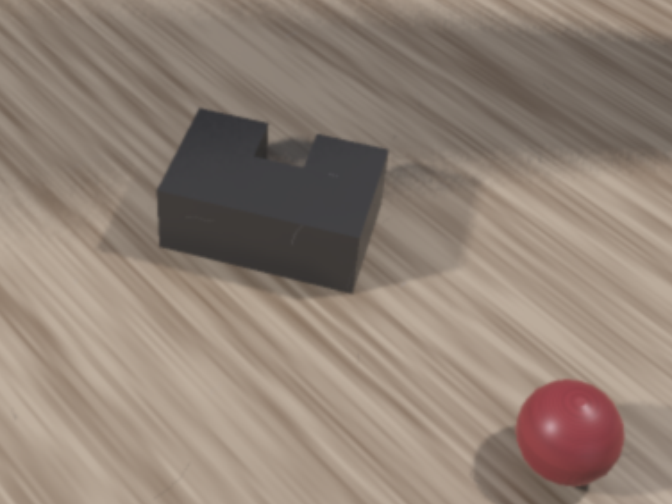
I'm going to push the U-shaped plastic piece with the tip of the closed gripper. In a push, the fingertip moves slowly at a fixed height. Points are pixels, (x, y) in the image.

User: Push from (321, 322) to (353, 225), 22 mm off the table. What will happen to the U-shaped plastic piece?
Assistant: It slides, and turns counterclockwise by about 20° (seen from above).
